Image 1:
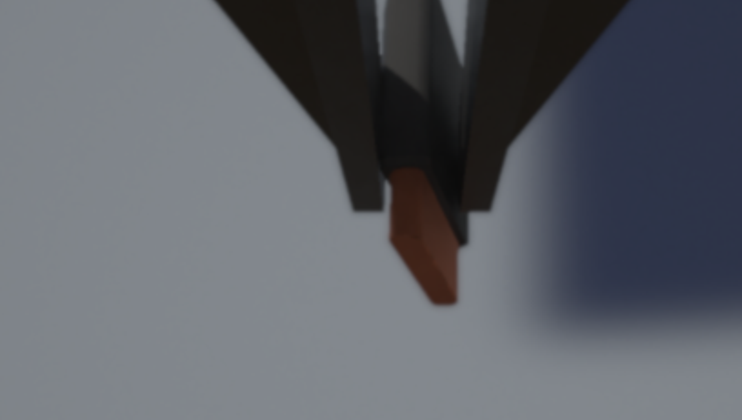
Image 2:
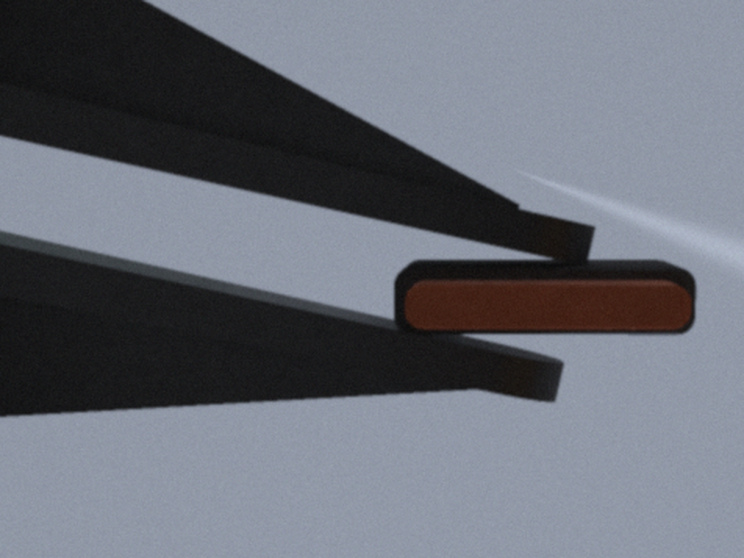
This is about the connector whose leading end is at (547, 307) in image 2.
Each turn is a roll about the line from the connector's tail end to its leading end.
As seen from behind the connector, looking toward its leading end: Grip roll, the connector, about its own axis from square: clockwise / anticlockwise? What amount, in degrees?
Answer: clockwise, 12 deg
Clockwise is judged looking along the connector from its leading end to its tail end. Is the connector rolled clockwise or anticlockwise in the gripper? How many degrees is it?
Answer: anticlockwise, 12 deg
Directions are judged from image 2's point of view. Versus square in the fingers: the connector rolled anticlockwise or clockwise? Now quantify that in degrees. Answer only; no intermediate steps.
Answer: anticlockwise, 12 deg
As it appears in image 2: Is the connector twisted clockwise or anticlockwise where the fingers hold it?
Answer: anticlockwise
